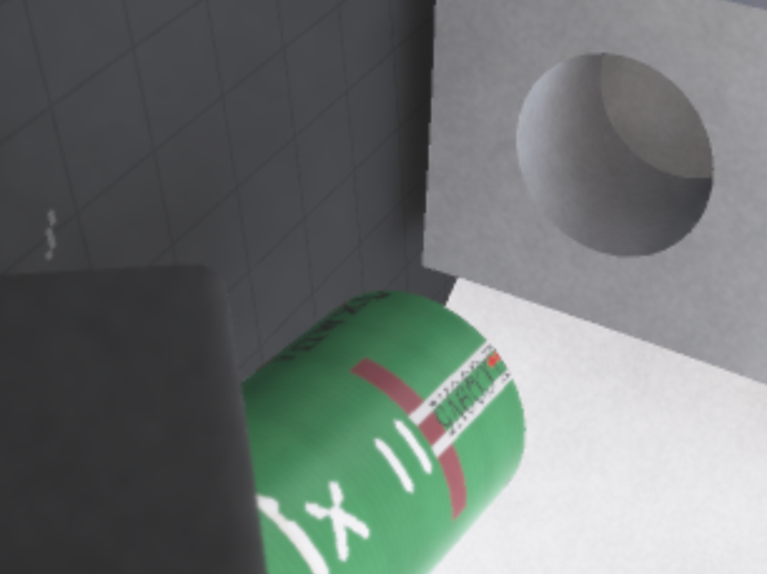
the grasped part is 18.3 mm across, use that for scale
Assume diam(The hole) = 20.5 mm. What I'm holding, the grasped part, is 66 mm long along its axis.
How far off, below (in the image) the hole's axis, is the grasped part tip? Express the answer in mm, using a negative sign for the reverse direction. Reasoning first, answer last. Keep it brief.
Tip at (417, 401), hole at (612, 157)
Gap along the axis ≈ 38.4 mm
Pushed straight in, it lands at (606, 216)
Its miss has a component of 57.5 px down in the image
Scale that way ≈ 9.37 px/mm
Offset = 57.5 / 9.37 = 6.1 mm
So: 6.1
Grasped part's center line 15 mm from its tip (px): (304, 507)
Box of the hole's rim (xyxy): [516, 53, 713, 256]
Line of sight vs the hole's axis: 29°
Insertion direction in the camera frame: [0.65, -0.46, 0.60]
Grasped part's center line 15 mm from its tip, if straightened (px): (304, 507)
